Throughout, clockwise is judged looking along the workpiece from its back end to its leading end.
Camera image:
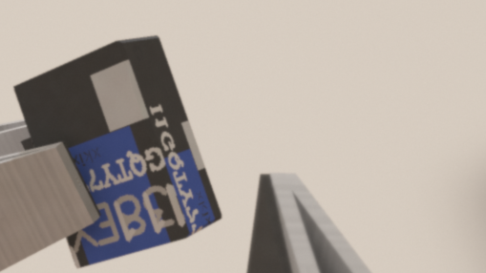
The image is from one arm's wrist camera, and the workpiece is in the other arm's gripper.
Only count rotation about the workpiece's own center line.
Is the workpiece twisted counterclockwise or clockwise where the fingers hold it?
Counterclockwise
